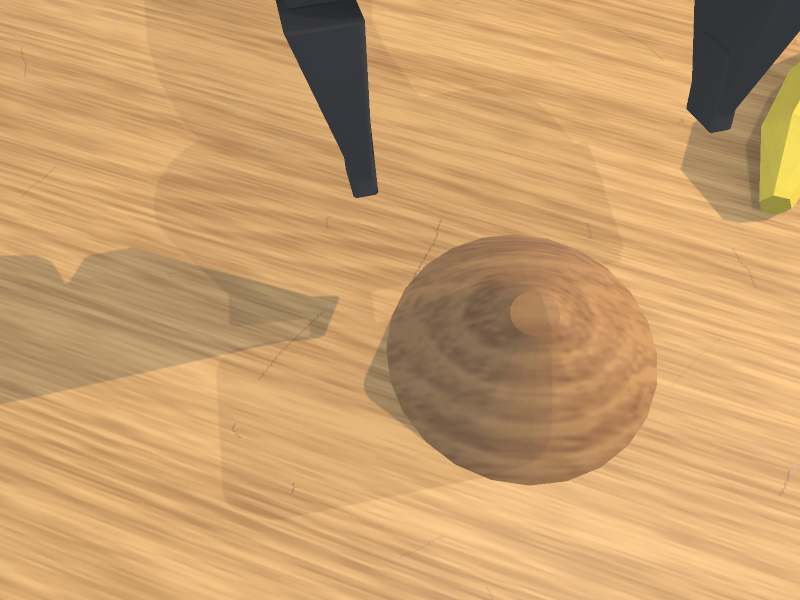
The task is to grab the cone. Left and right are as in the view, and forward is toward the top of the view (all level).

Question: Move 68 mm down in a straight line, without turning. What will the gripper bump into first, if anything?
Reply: The table
